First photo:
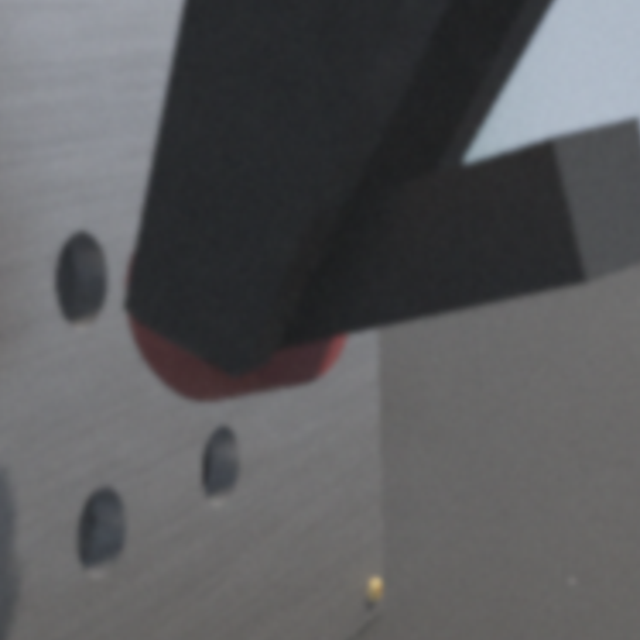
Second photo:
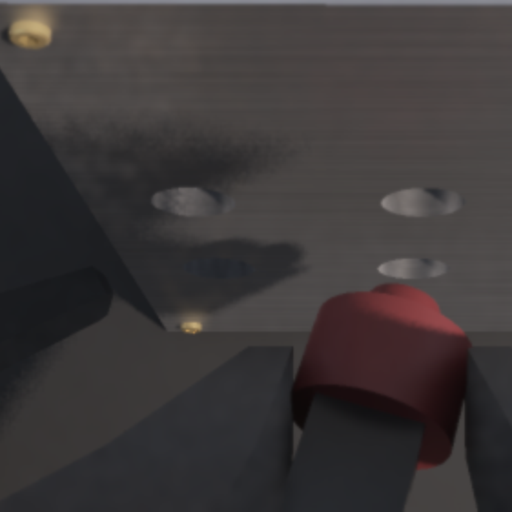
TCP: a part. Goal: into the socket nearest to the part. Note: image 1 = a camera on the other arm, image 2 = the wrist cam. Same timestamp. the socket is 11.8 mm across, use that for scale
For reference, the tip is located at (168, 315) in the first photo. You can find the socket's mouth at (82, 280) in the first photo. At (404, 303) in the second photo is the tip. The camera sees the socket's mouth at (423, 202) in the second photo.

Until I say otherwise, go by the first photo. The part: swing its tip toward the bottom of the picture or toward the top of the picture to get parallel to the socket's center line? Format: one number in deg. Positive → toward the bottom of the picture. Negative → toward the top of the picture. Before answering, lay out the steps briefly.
Tip at (168, 315)
50 mm back along its center line: (526, 220)
If it were straight, that would be at (602, 330)
The difference has a component of 105.2 px toward the top of the picture
At about 10.65 px/mm, that's 105.2 / 10.65 = 9.9 mm
Its rear end leans asin(9.9 / 50) = 11° that way, so its tip points toward the bottom of the picture
=> -11
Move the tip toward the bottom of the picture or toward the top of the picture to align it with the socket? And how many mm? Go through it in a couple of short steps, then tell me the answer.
Tip at (168, 315), socket at (82, 280)
Gap along the axis ≈ 13.5 mm
Pushed straight in, it lands at (72, 311)
Its miss has a component of 32.1 px toward the bottom of the picture
Scale that way ≈ 8.29 px/mm
Offset = 32.1 / 8.29 = 3.9 mm
=> up, 3.9 mm
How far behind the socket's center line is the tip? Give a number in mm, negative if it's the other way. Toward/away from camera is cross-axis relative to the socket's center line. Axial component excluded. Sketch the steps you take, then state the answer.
The first photo: tip at (168, 315), socket at (82, 280)
The second photo: tip at (404, 303), socket at (423, 202)
Let g be the gap along the axis, d the offset away from the first photo's camera, and s the offset downward in the first photo
s ≈ 3.9 mm
In the first photo it looks 10.1 mm out along the axis: 0.83 g + 0.55 d - 0.01 s = 10.1
In the second photo it looks -2.9 mm across the axis (right is positive): 0.97 d - 0.24 s = -2.9
Solving: g = 13.6 mm, d = -2.0 mm
=> -2.0
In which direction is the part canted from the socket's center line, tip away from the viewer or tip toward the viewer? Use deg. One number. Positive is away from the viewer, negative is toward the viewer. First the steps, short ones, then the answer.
If it were straight, the part would be seen about 60° from end-on
It's seen about 42° from end-on
Its rear end leans 60 - 42 = 18° toward the viewer, so its tip points away from the viewer
=> +18
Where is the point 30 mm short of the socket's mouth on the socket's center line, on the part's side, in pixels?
(305, 284)
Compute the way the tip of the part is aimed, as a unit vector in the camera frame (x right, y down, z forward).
[-0.64, 0.09, 0.77]
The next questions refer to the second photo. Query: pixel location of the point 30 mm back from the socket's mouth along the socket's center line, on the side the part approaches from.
(428, 422)
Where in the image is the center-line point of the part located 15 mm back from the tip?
(376, 401)
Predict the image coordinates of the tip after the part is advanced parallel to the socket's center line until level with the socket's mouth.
(403, 210)
